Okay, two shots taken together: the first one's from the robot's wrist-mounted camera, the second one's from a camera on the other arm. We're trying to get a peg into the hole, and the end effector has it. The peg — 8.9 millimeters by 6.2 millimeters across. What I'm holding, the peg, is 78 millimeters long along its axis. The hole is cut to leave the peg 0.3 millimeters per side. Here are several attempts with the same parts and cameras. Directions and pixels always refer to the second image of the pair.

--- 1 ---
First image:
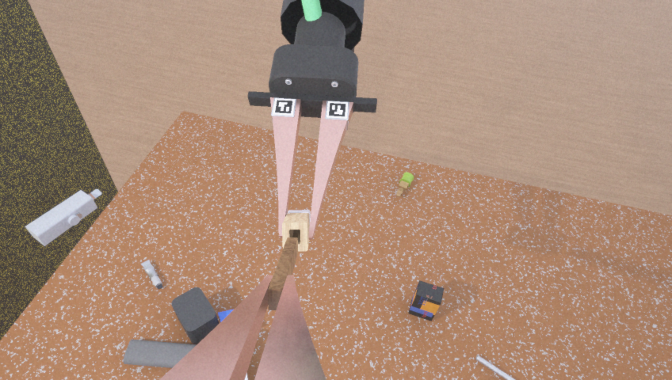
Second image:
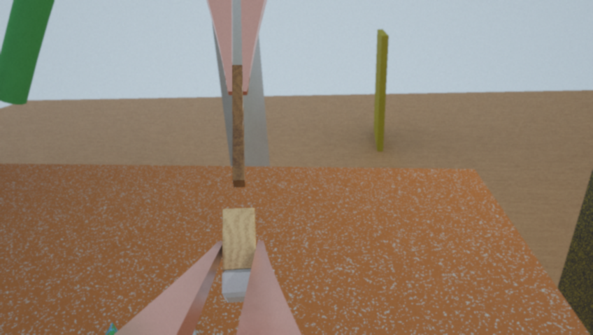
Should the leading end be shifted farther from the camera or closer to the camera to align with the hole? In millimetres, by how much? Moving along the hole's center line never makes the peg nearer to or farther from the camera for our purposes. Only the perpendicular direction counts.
0.0 mm

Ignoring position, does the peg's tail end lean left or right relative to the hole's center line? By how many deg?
0 deg

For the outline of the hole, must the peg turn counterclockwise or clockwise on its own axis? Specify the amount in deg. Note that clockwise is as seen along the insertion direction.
0 deg

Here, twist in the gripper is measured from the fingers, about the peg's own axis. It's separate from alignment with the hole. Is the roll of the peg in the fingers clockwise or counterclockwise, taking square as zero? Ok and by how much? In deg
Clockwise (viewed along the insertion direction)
0 deg

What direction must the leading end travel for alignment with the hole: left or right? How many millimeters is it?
0.0 mm

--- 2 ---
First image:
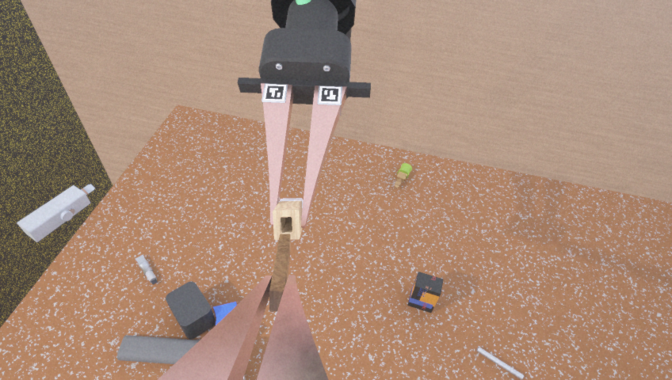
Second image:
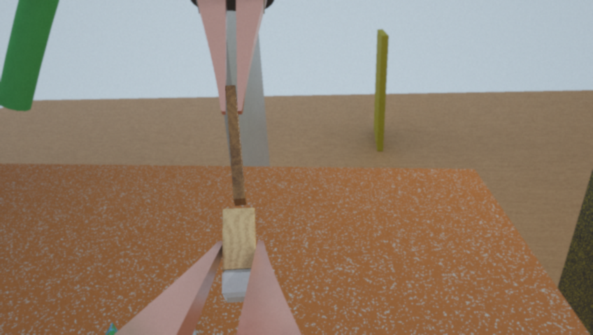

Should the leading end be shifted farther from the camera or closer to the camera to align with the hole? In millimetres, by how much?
closer, 7.3 mm

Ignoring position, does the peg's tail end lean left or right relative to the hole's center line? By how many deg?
left, 3 deg

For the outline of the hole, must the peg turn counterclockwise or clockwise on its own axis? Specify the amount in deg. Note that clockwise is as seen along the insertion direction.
counterclockwise, 2 deg

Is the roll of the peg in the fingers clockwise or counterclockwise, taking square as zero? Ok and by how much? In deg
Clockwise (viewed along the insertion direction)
clockwise, 1 deg

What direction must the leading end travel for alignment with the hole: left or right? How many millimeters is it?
left, 0.4 mm

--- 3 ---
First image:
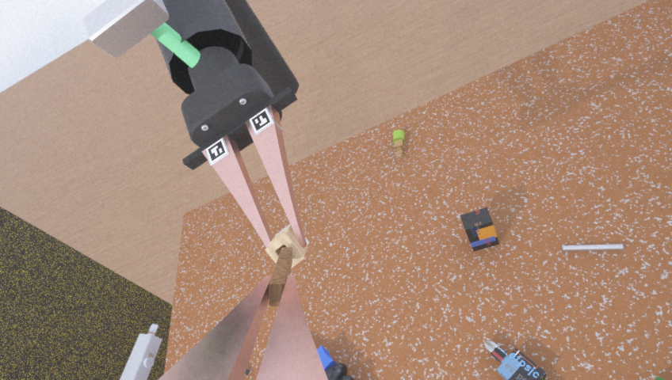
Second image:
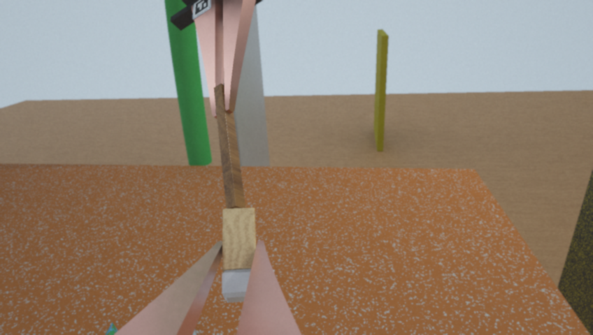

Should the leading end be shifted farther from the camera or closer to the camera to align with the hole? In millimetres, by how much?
closer, 0.9 mm

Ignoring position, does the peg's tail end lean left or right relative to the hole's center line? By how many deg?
left, 6 deg

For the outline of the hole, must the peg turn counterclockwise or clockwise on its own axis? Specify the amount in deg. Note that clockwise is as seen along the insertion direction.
counterclockwise, 36 deg

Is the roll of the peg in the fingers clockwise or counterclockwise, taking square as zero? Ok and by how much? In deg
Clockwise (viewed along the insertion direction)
0 deg

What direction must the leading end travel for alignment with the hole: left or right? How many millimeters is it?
right, 1.6 mm
